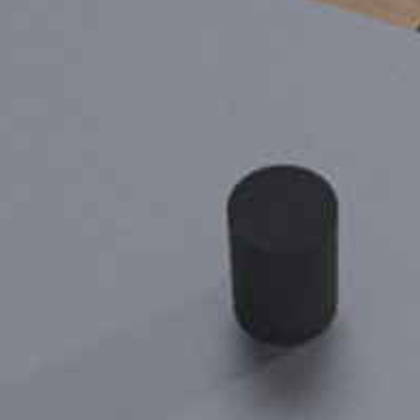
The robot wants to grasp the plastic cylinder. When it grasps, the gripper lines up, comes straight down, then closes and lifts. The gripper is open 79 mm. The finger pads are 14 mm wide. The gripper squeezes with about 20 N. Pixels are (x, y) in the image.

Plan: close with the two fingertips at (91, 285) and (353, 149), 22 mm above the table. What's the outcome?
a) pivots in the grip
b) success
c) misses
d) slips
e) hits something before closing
d
